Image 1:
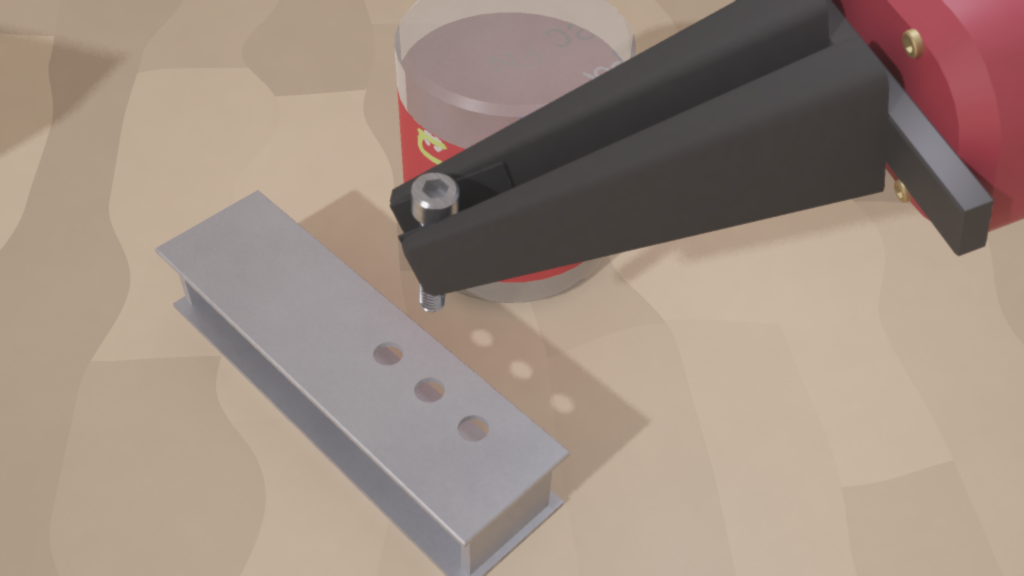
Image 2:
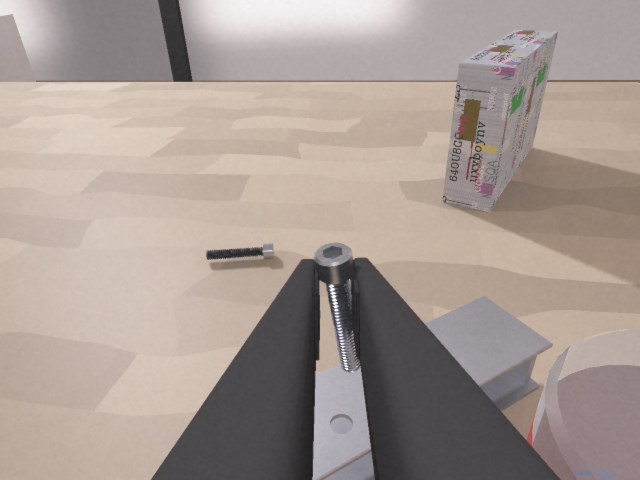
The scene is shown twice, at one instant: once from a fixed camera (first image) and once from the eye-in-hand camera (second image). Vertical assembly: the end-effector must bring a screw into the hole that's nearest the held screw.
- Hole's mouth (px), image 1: x=429, y=389
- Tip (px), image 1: x=432, y=302
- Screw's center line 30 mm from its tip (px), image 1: x=434, y=218
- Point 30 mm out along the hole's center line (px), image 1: x=425, y=310
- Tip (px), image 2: x=351, y=364
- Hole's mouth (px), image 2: x=341, y=423
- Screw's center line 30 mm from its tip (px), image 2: x=337, y=282
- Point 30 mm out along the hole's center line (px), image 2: x=340, y=357
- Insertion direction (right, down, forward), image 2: [0.03, 0.85, 0.53]
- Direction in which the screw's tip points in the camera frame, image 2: [0.15, 0.83, 0.54]
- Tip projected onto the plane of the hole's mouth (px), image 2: x=350, y=429
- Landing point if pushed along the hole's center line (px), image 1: x=435, y=379
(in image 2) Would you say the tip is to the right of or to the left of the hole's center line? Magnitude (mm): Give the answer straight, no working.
Right, 2.9 mm
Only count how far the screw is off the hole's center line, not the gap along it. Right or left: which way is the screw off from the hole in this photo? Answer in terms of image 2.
It's off to the right.
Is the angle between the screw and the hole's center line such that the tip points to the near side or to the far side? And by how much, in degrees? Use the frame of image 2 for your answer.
Far side, 1°
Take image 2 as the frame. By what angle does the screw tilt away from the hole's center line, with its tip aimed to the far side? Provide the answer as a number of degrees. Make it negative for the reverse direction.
1
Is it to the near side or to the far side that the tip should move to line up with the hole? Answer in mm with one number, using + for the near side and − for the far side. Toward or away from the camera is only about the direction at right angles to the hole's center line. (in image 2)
-2.0
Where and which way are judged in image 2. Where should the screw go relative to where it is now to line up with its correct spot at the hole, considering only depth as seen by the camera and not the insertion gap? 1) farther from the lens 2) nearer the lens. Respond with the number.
1
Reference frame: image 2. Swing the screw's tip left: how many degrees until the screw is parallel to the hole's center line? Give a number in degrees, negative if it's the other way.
7
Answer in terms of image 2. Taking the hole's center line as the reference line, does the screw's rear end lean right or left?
Left
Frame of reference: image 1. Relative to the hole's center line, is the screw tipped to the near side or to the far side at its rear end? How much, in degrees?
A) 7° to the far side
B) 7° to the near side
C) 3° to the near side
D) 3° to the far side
B
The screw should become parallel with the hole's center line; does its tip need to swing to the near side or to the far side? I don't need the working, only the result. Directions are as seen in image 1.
Near side
